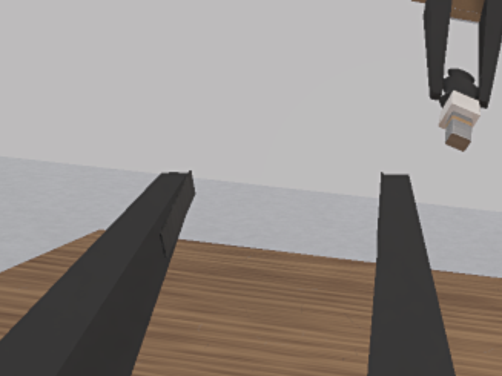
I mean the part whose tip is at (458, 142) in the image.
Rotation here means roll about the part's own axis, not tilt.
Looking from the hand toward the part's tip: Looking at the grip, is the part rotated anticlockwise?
yes

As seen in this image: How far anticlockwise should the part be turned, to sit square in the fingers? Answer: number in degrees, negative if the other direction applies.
16

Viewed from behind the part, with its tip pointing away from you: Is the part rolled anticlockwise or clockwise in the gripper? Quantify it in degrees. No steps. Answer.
anticlockwise, 16°
